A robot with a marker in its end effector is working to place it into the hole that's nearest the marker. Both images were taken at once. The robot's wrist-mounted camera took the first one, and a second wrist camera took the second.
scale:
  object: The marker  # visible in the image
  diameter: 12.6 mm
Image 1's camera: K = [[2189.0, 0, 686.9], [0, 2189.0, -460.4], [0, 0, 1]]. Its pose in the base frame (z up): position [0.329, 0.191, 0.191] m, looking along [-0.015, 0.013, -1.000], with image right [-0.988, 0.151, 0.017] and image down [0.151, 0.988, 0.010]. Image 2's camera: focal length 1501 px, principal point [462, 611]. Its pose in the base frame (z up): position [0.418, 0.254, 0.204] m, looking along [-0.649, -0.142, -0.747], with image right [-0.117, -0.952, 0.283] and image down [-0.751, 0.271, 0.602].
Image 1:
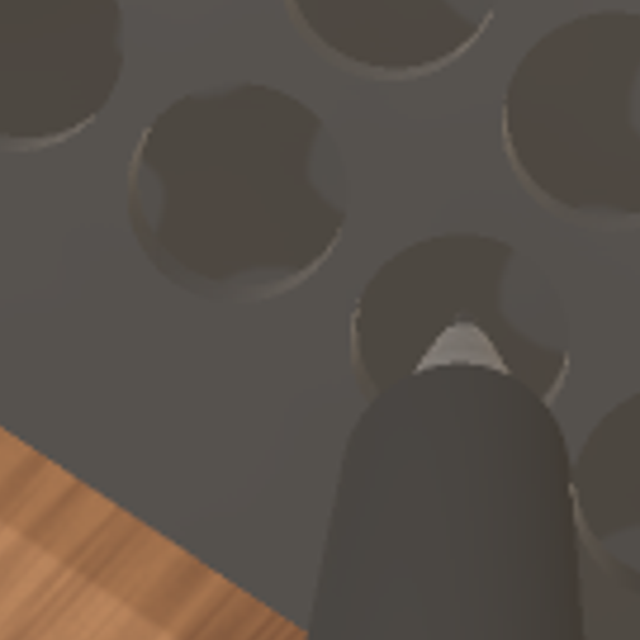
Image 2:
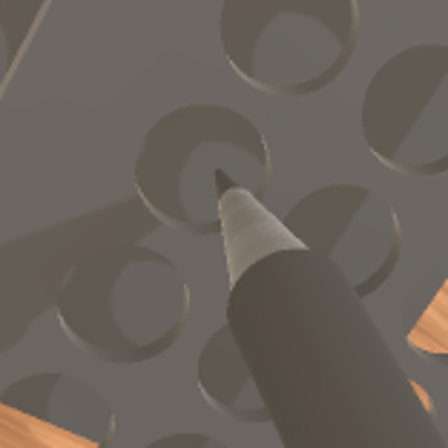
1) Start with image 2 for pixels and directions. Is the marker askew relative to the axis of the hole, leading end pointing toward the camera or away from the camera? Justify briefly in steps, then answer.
If it were straight, the marker would be seen about 23° from end-on
It's seen about 28° from end-on
Its tail end leans 28 - 23 = 5° away from the camera, so its leading end points toward the camera
=> toward
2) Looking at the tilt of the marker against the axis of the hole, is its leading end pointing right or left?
left
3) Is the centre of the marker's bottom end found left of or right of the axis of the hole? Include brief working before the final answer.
Leading end at [219, 173], hole at [204, 171]
Gap along the axis ≈ 0.2 mm
Pushed straight in, it lands at [219, 173]
Its miss has a component of 13.6 px right
Scale that way ≈ 8.96 px/mm
Offset = 13.6 / 8.96 = 1.5 mm
=> right
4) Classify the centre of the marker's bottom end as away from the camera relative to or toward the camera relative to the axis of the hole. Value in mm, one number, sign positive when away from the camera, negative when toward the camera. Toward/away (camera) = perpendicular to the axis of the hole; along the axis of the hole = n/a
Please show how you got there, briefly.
Image 2: leading end at [219, 173], hole at [204, 171]
Image 1: leading end at [464, 320], hole at [460, 343]
Let g be the gap along the axis, d the offset away from image 2's camera, and s the offset to the right in image 2
s ≈ 1.5 mm
In image 2 it looks 0.8 mm out along the axis: 0.39 g + 0.92 d - 0.01 s = 0.8
In image 1 it looks -1.5 mm out along the axis: 0.36 g - 0.47 d - 0.8 s = -1.5
Solving: g = 0.2 mm, d = 0.8 mm
=> 0.8
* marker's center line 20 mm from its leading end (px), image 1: [459, 420]
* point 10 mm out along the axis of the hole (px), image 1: [446, 402]
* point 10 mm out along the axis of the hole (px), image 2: [218, 207]
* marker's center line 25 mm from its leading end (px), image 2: [277, 283]
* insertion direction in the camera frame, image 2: [-0.28, -0.60, 0.75]
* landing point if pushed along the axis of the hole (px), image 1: [465, 318]
